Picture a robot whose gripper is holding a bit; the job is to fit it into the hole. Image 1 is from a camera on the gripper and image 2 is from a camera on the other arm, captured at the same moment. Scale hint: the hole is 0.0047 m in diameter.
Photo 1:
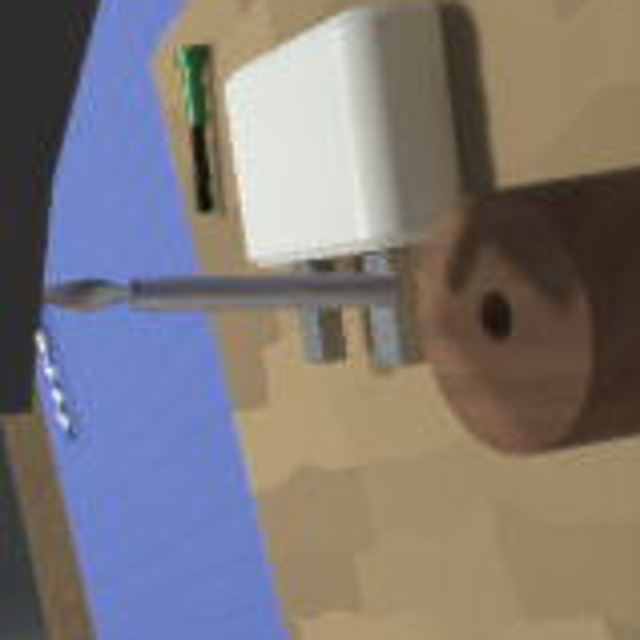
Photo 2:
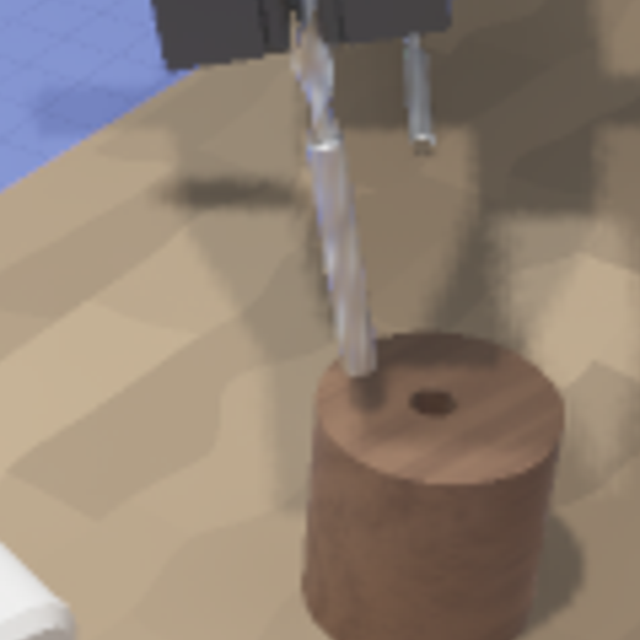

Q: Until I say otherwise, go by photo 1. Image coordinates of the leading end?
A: [395, 289]
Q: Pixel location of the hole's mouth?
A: [494, 316]
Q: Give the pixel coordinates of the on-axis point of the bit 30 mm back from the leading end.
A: [97, 295]
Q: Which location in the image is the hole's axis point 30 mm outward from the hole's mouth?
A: [194, 368]
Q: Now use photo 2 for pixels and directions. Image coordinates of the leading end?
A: [360, 367]
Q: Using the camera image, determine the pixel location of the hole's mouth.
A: [433, 401]
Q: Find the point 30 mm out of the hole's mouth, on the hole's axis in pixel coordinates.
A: [465, 145]
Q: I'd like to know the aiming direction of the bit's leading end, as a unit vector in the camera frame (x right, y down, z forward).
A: [0.20, 0.75, 0.62]
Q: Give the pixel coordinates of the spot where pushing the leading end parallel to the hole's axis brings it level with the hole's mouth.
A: [356, 409]
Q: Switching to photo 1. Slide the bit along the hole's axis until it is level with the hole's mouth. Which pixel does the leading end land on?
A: [444, 281]
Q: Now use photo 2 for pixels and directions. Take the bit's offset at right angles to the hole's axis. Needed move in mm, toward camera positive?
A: -3 mm
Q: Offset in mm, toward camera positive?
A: 3 mm
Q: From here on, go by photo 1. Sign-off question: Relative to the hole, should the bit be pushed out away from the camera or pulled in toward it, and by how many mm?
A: In toward the camera, 7 mm
